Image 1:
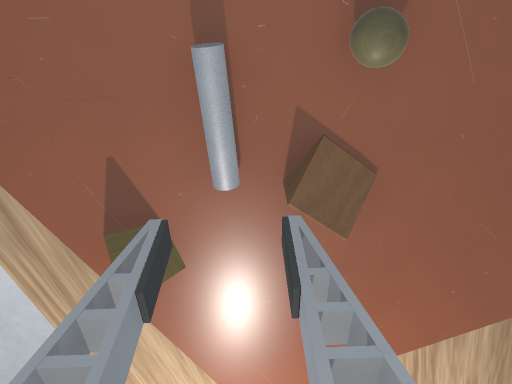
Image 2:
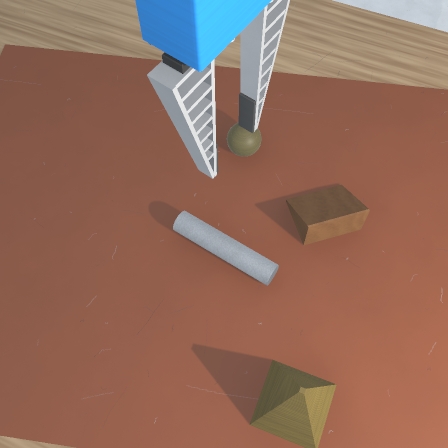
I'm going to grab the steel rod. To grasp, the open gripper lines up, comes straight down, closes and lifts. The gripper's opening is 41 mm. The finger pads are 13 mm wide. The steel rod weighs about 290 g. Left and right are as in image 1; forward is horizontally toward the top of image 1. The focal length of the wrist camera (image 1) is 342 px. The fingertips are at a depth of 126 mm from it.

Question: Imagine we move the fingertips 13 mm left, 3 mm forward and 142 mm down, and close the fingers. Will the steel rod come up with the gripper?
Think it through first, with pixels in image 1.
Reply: Open fingertips: (189, 110) and (246, 108)
Their height above the table: 8 mm
Way in: clear.
The fingers overlap it by 13 mm from their tips.
Width at the pads: 21 mm
Once gripped, the pads press on it head-on.
Weight: about 290 g
Center of mass: (217, 121), 8 mm horizontally from the middle of where it's gripped
The pads can hold that.
Answer: Yes

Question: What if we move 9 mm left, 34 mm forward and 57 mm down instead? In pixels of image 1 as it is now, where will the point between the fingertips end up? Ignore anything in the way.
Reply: (210, 97)

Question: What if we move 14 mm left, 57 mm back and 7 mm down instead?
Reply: (203, 320)
